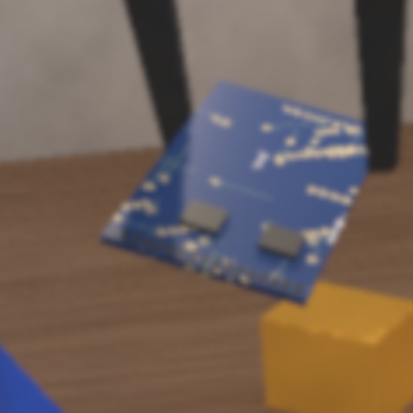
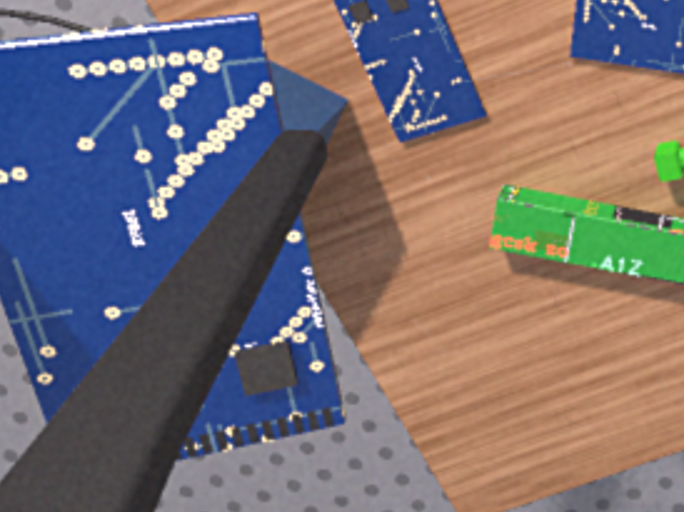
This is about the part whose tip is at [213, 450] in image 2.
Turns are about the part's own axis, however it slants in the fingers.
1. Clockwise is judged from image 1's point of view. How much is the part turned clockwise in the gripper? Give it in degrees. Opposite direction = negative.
16
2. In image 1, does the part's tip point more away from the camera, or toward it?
Toward
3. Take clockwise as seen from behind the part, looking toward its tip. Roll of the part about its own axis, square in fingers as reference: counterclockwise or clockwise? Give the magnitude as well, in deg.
Counterclockwise, 16 degrees
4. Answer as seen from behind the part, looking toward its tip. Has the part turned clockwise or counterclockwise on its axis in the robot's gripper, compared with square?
Counterclockwise
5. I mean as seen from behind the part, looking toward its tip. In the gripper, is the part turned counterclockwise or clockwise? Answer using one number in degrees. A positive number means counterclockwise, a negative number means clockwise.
16
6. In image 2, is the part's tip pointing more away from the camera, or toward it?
Away
